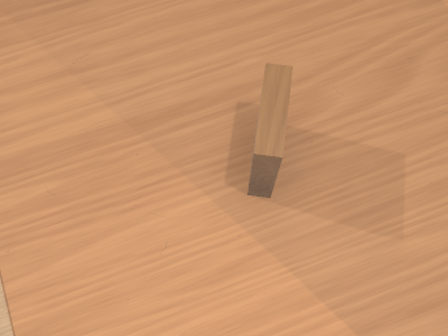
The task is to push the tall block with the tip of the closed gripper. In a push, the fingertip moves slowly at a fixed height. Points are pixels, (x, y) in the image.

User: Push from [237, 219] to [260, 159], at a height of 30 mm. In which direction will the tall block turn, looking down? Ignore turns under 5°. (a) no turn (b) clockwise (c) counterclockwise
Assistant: a
